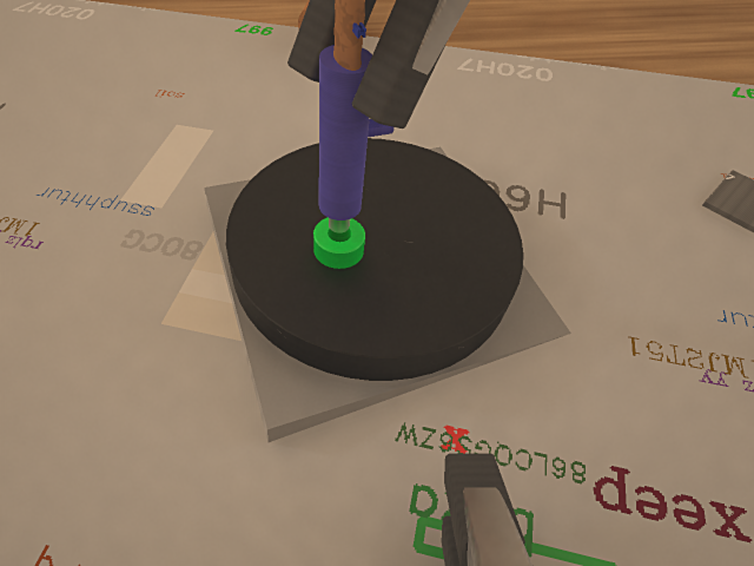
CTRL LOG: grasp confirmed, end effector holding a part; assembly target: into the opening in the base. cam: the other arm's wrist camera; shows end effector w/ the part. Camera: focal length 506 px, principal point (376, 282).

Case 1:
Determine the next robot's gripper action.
It's lined up and straight, so slide it straight in.
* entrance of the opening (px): (339, 233)
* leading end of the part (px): (339, 225)
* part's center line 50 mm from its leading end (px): (347, 50)
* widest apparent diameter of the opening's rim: 24 px
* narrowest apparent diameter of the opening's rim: 17 px
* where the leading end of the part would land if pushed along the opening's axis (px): (338, 232)
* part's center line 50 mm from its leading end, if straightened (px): (347, 48)
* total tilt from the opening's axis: 1°
